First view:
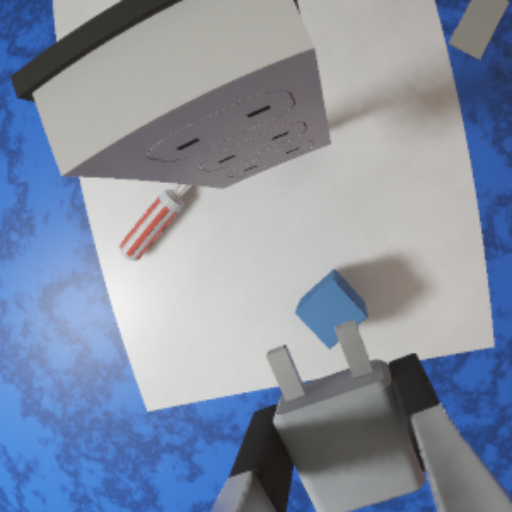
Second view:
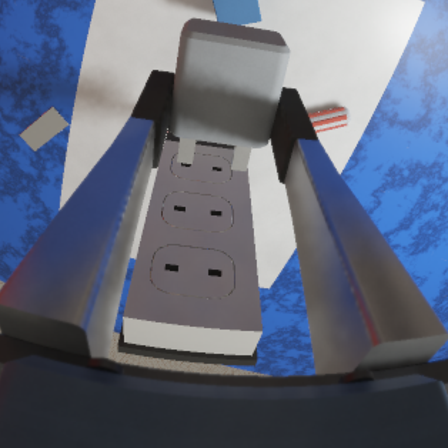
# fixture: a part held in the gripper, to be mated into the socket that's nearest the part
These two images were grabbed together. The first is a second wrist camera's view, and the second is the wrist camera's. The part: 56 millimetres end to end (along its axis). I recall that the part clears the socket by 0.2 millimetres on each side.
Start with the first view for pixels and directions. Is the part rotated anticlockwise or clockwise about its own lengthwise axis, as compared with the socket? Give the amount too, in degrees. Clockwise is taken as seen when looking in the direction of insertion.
0°
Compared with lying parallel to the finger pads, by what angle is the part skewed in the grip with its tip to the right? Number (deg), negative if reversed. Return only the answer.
1
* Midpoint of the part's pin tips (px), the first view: (309, 336)
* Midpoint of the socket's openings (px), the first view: (222, 127)
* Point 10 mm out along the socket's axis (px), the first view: (235, 158)
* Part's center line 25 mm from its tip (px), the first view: (339, 408)
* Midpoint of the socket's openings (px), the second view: (193, 270)
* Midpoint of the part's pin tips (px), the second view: (211, 165)
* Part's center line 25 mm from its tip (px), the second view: (221, 111)
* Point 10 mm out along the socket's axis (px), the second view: (195, 257)
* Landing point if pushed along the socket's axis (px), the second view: (193, 270)
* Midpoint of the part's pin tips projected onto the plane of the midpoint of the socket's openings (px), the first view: (222, 127)
